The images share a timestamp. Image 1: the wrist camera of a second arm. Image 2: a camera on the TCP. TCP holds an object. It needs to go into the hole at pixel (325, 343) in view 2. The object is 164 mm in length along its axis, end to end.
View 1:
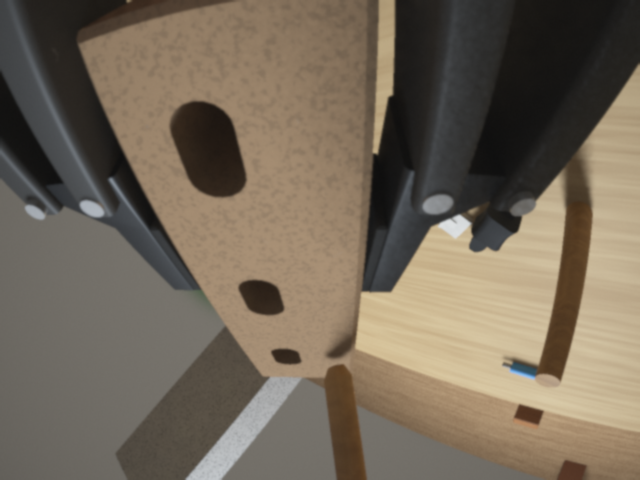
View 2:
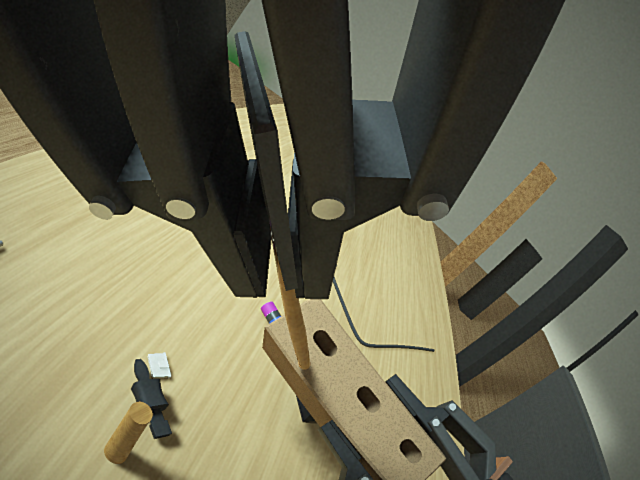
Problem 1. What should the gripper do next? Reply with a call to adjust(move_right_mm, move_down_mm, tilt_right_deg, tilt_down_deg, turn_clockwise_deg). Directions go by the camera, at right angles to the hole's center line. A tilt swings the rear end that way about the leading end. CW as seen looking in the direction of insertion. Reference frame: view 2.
adjust(13.2, -10.3, 11, 3, -22)
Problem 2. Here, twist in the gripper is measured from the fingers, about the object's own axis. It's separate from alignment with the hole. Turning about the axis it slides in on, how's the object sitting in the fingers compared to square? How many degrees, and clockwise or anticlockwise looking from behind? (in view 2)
16 degrees anticlockwise
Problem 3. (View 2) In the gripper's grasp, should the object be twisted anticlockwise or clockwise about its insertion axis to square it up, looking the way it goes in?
Clockwise
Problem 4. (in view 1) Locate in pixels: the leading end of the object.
[335, 366]
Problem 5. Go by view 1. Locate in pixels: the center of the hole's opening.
[286, 357]
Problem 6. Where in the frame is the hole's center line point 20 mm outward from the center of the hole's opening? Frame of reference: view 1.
[283, 413]
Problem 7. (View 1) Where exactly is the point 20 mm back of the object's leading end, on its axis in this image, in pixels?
[343, 424]
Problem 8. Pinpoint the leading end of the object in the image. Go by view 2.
[303, 358]
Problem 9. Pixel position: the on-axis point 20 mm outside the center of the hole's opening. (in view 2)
[332, 335]
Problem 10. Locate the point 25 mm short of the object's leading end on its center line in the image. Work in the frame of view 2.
[300, 347]
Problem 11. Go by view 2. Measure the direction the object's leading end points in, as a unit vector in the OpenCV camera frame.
[0.00, 0.54, 0.84]
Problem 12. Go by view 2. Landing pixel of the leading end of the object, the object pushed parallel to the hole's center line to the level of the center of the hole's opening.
[302, 359]
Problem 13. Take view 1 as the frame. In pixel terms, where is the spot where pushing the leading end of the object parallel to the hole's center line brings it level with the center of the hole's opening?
[335, 356]
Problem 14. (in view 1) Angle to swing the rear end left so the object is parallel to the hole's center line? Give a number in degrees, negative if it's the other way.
7
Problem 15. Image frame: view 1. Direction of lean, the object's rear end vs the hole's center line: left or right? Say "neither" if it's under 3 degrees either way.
Right
